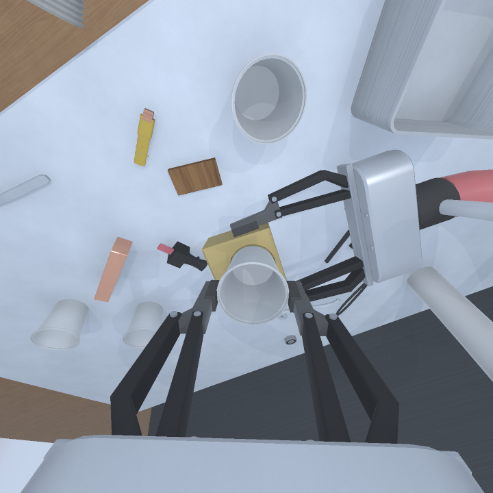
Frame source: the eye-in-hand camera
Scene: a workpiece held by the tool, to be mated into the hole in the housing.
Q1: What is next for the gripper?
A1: It's lined up and straight, so push it straight in.
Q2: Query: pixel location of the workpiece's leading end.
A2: (252, 266)
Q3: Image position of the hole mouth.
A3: (252, 265)
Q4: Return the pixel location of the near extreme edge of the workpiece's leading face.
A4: (253, 245)
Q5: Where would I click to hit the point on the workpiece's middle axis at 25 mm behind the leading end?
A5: (252, 278)
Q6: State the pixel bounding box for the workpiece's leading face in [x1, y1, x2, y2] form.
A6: [231, 246, 274, 285]
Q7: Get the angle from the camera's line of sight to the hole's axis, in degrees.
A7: 25.0
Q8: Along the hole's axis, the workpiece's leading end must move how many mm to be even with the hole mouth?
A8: 1.3 mm
